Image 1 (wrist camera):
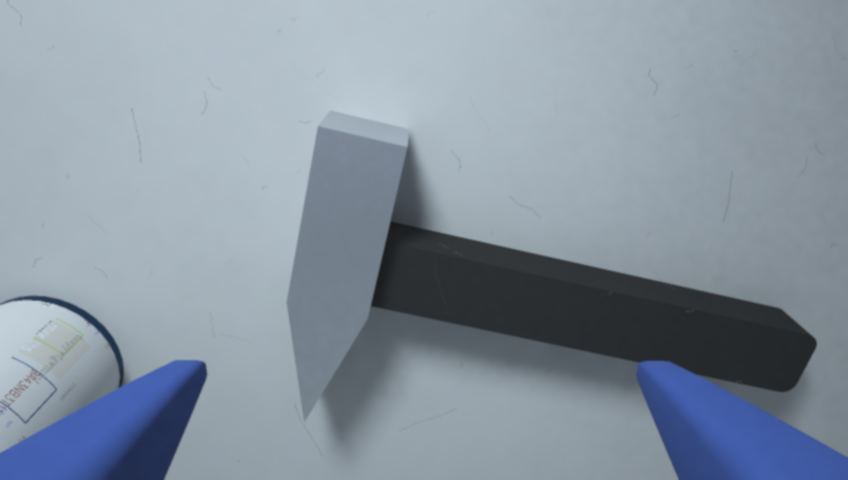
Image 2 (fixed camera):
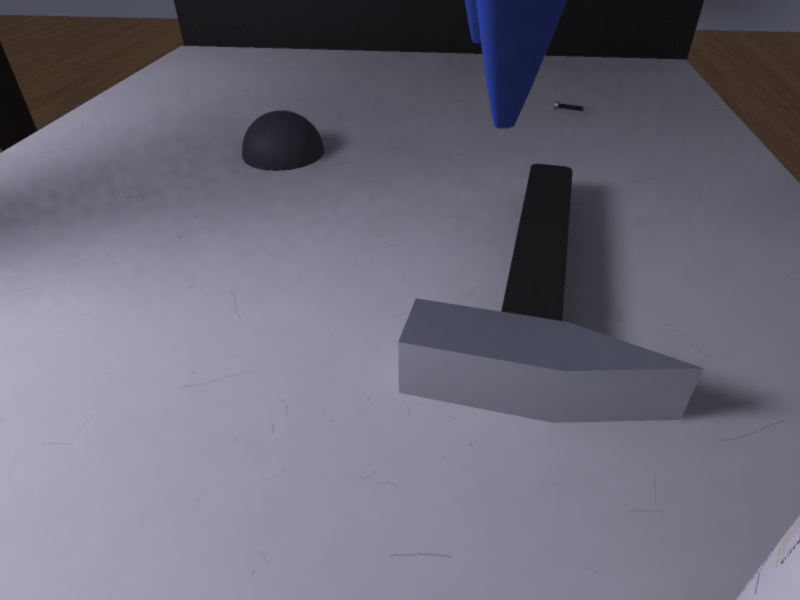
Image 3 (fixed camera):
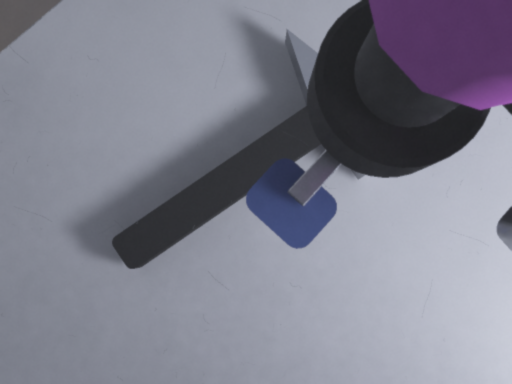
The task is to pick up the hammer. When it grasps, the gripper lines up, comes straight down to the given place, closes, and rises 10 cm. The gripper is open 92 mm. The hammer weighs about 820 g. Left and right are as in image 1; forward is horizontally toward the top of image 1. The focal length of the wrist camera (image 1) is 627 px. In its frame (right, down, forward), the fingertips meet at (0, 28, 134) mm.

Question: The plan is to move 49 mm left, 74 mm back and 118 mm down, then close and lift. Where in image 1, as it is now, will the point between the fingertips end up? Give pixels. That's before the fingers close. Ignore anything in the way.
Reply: (308, 365)

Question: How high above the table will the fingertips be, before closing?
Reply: 13 mm

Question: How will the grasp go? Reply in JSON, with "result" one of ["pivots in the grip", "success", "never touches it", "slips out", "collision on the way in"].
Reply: {"result": "pivots in the grip"}

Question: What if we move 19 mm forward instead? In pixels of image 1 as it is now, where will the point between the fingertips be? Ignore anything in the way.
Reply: (422, 288)

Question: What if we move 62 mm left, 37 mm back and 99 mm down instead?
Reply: (259, 309)

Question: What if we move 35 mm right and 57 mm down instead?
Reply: (540, 263)

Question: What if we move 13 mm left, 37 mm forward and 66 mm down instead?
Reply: (375, 134)
